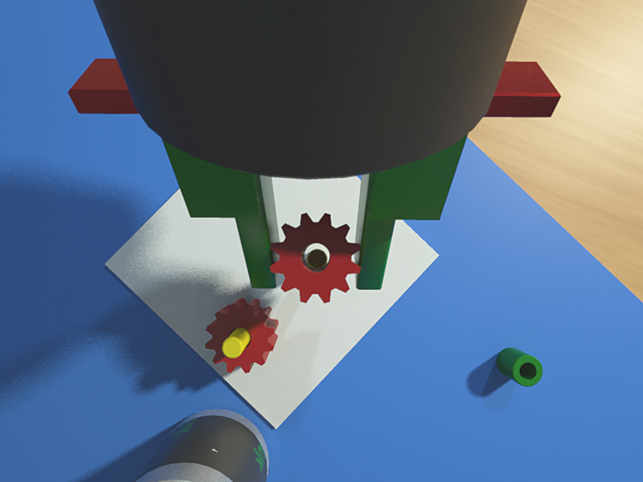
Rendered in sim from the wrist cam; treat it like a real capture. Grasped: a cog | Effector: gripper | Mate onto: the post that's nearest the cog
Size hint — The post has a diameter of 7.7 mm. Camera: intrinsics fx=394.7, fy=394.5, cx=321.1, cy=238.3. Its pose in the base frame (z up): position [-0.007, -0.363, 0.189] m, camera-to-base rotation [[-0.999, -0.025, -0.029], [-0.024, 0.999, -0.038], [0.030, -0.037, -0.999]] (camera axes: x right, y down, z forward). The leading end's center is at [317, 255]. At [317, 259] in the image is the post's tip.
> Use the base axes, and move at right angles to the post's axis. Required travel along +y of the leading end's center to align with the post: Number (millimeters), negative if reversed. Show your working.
Move right ≈ 0.2 mm, along [-1.00, -0.02, 0.00]
Move down in the image ≈ 1.3 mm, along [-0.02, 1.00, 0.00]
y: 0.2 × -0.02 + 1.3 × 1.0 = 1.3 mm
Answer: 1.3
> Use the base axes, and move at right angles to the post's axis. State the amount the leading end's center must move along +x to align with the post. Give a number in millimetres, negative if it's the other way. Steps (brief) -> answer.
Move right ≈ 0.2 mm, along [-1.00, -0.02, 0.00]
Move down in the image ≈ 1.3 mm, along [-0.02, 1.00, 0.00]
x: 0.2 × -1.0 + 1.3 × -0.02 = -0.2 mm
Answer: -0.2
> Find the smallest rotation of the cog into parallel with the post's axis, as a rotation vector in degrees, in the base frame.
[2, -2, 0]
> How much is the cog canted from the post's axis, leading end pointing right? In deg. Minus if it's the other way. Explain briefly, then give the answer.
Leading end at [317, 255]
20 mm back along its center line: [315, 257]
If it were straight, that would be at [318, 256]
The difference has a component of 2.6 px left
At about 3.16 px/mm, that's 2.6 / 3.16 = 0.8 mm
Its rear end leans asin(0.8 / 20) = 2° that way, so its leading end points right
Answer: 2
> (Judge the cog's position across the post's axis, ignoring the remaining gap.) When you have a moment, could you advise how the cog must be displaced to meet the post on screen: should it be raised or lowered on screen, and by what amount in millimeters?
Lowered, 1.3 mm
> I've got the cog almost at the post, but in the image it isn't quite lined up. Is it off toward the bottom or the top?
top
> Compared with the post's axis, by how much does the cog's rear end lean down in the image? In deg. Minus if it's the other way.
1
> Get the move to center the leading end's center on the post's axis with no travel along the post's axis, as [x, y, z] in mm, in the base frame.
[-0.2, 1.3, 0.0]
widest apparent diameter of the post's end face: 18 px
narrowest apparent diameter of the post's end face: 17 px
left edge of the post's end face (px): [308, 259]
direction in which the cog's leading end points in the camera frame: [0.01, 0.01, 1.00]
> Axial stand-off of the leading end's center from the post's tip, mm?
Can't tell exactly from nearly end-on: about 0 to 9 mm. A side view would help.
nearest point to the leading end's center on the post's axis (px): [317, 259]
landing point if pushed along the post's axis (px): [316, 255]
